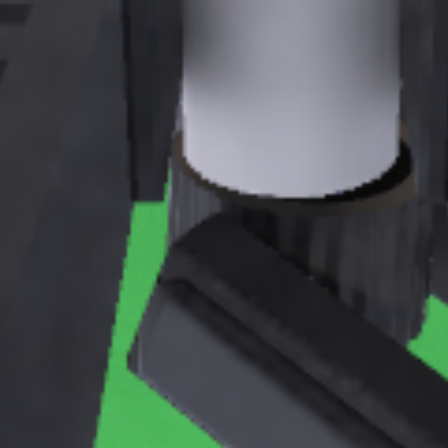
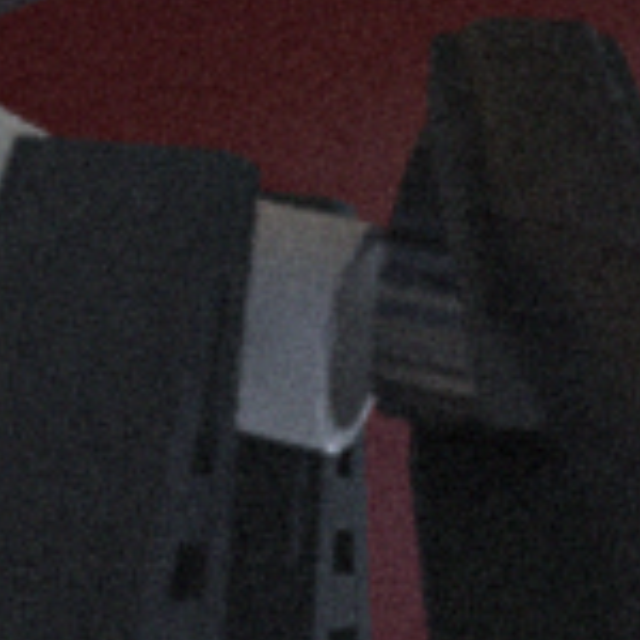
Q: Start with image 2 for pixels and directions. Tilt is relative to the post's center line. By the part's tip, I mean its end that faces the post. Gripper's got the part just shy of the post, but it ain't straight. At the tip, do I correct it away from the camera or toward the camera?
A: Away
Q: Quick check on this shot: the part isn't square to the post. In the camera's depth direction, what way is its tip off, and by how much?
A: Toward the camera, 4°
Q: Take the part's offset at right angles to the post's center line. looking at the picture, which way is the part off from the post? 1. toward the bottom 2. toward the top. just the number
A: 2
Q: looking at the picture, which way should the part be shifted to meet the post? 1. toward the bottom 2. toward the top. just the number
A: 1
